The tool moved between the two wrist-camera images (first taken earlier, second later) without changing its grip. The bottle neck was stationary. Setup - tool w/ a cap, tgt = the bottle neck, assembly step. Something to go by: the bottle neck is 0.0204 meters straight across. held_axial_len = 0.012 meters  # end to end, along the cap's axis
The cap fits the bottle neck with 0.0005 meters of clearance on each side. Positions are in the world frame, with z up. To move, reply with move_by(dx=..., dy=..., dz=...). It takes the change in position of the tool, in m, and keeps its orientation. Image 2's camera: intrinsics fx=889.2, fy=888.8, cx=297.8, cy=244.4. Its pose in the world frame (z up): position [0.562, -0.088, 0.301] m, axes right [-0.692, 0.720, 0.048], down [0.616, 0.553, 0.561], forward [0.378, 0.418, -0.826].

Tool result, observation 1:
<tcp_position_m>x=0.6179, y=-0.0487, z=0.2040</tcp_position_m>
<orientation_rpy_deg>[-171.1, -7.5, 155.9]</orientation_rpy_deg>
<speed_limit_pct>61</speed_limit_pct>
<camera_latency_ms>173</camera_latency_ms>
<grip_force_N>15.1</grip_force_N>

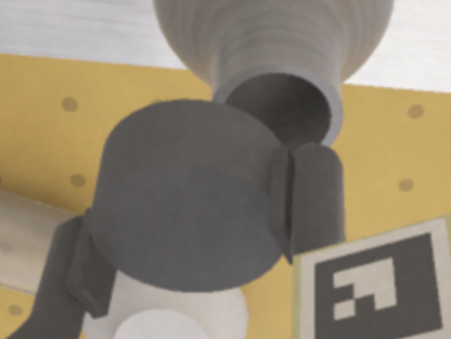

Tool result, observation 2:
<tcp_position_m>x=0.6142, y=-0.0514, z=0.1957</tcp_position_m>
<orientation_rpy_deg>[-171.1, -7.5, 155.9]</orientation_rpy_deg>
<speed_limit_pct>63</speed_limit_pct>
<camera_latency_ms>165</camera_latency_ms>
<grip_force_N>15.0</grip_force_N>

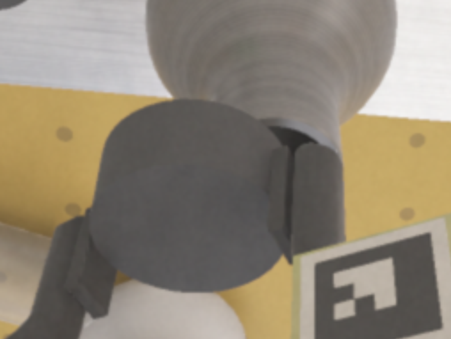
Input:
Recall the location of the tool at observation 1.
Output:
x=0.6179, y=-0.0487, z=0.2040
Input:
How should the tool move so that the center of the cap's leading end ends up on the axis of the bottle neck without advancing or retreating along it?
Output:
move_by(dx=-0.0047, dy=0.0108, dz=-0.0006)
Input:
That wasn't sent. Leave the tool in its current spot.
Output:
move_by(dx=0.0000, dy=0.0000, dz=0.0000)
